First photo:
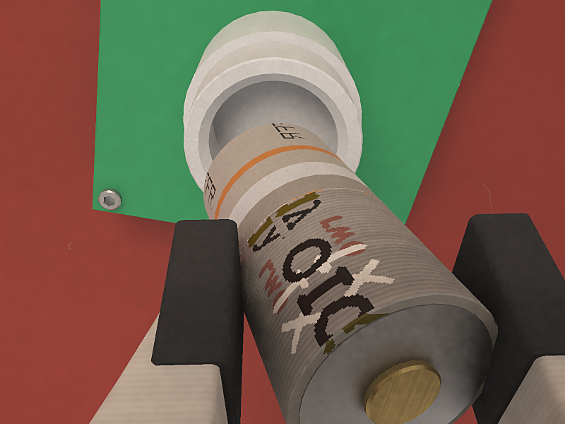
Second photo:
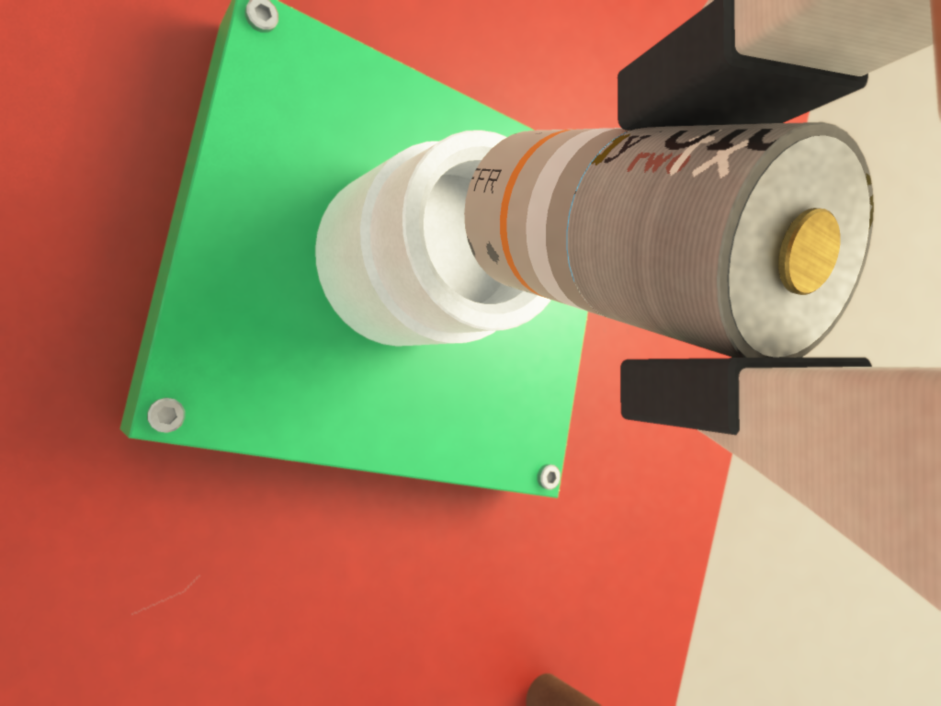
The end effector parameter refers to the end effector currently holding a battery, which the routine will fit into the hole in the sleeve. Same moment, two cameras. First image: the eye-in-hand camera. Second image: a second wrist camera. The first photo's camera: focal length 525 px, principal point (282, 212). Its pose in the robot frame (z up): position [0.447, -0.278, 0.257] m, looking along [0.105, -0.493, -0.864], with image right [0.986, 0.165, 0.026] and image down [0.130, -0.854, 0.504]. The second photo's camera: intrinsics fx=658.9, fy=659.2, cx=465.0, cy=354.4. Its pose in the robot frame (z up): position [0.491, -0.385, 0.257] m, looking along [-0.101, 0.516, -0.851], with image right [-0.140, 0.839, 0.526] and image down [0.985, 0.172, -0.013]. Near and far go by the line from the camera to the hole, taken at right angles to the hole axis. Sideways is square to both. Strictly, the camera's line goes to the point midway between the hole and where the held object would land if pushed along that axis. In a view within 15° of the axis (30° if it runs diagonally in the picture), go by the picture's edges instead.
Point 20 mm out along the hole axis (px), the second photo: (562, 209)
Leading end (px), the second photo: (529, 211)
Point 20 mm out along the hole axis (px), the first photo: (274, 193)

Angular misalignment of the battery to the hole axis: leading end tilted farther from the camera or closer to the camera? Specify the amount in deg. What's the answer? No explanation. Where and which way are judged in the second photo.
Farther, 6°
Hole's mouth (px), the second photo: (493, 230)
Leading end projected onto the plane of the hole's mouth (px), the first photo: (271, 157)

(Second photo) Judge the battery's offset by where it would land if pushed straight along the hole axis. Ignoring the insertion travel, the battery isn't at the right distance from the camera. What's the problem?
It's too close to the camera.

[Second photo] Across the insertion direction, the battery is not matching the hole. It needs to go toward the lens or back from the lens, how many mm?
Back from the lens, 1.7 mm.
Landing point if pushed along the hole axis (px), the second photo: (484, 226)
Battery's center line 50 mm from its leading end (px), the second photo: (804, 251)
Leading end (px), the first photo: (271, 187)
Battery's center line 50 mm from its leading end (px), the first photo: (399, 389)
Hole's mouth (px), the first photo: (273, 148)

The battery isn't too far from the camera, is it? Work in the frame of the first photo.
Yes, it is.

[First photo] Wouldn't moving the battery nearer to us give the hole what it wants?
Yes
